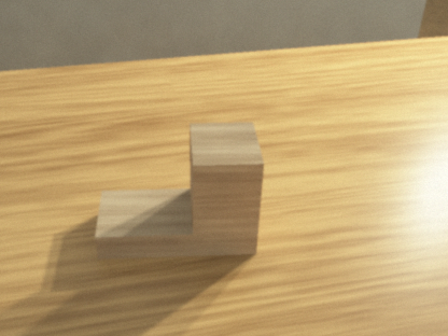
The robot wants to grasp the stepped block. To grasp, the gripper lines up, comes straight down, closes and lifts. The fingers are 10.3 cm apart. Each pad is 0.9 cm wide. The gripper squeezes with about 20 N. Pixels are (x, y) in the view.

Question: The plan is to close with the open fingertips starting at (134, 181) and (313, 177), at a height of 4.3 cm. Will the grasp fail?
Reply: No
